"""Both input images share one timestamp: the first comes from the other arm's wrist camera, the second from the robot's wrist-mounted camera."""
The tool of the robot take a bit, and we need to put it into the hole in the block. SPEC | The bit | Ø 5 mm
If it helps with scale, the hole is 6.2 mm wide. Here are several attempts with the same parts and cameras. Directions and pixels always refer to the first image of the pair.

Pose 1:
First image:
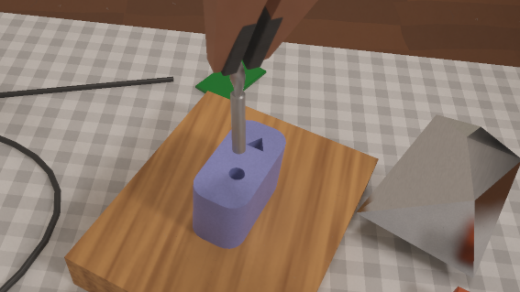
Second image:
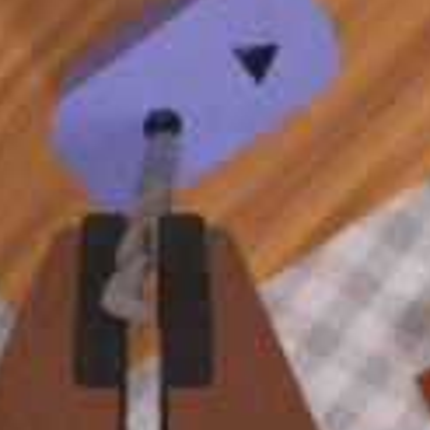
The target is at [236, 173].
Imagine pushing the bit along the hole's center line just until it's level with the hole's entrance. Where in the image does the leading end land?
[236, 172]
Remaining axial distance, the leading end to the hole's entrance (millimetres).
13 mm

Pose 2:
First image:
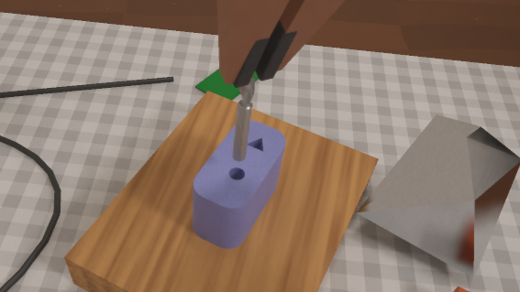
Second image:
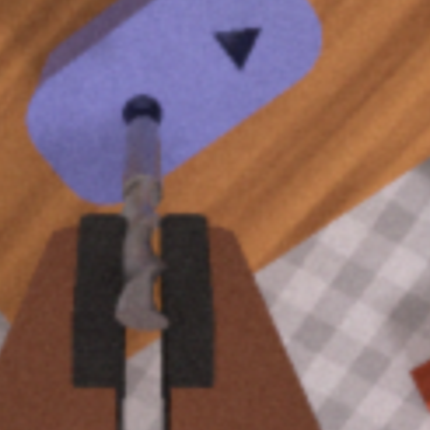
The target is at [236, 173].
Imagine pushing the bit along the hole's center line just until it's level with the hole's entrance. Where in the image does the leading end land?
[236, 173]
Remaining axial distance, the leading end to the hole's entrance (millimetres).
9 mm

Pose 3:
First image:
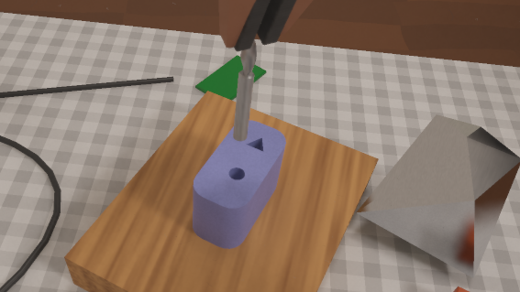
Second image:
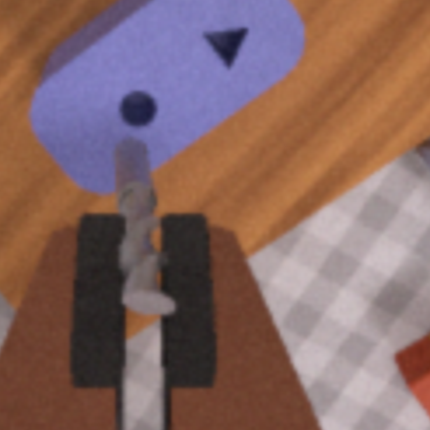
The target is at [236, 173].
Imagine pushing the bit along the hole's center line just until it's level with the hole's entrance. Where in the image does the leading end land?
[235, 176]
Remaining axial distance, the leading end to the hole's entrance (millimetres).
21 mm

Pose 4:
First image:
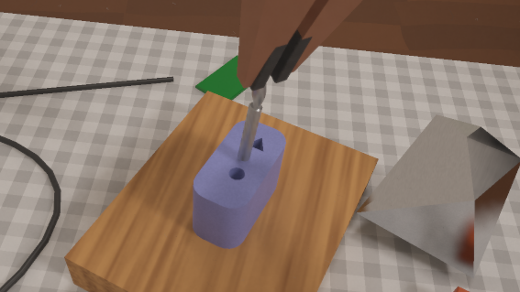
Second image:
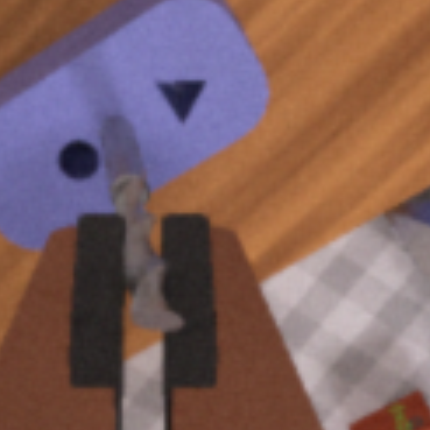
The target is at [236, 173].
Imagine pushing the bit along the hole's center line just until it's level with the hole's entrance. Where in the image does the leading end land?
[243, 160]
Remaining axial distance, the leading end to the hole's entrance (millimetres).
1 mm

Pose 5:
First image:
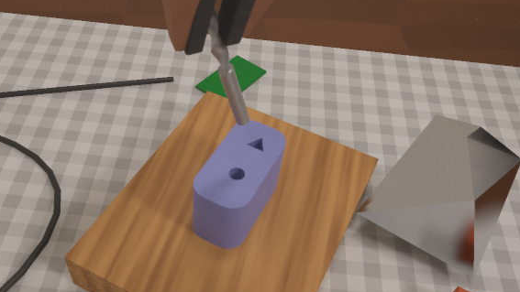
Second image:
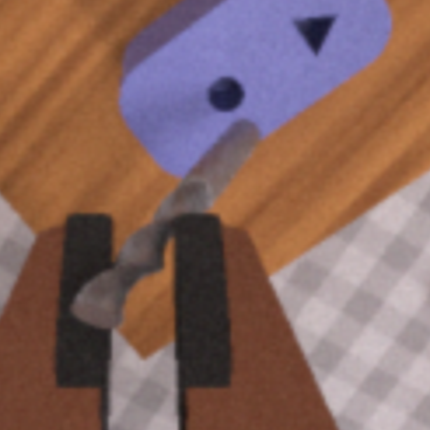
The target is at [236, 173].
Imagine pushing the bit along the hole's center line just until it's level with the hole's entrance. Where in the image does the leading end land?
[236, 171]
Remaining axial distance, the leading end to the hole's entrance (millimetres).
27 mm

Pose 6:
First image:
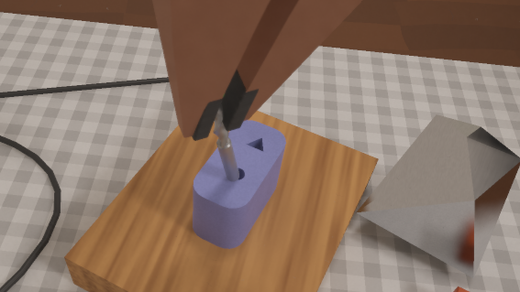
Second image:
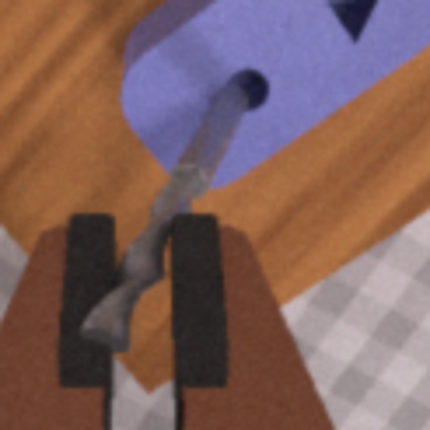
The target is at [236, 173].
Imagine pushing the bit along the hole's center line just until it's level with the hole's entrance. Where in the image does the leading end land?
[233, 177]
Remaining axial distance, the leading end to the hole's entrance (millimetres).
1 mm
